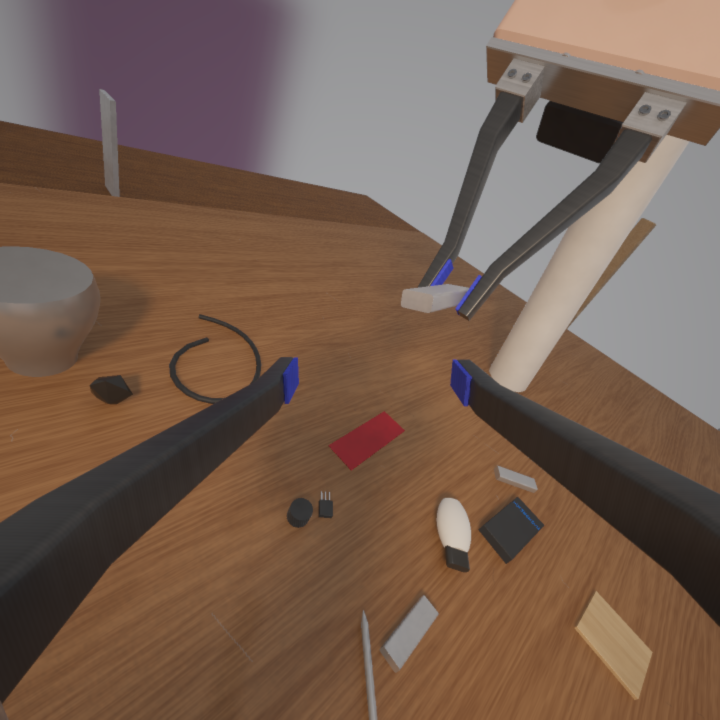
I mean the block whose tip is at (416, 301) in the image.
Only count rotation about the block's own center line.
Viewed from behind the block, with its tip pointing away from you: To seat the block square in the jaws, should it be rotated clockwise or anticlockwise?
anticlockwise
